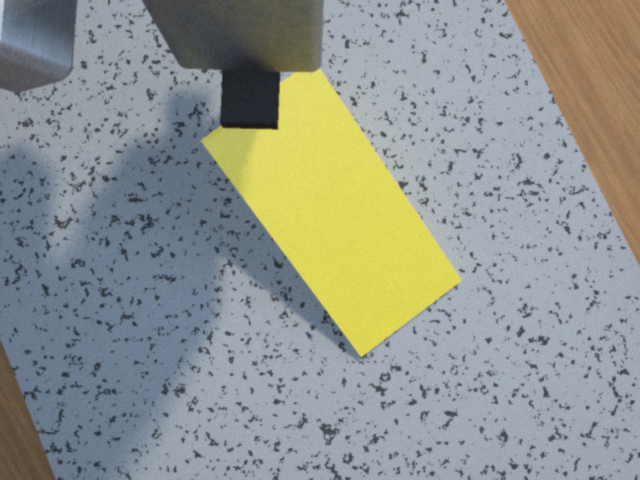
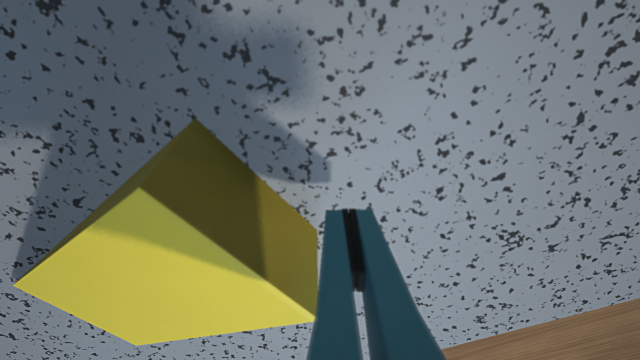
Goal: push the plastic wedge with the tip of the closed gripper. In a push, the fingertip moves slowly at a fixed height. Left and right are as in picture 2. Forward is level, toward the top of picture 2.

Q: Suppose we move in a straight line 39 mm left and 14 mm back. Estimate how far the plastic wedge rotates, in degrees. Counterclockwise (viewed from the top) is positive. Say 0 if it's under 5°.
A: 0

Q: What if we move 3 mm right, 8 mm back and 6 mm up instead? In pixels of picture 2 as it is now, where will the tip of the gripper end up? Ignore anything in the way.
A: [358, 252]

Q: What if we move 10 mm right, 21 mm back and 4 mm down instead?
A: [372, 256]

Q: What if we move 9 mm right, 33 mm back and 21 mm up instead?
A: [379, 350]
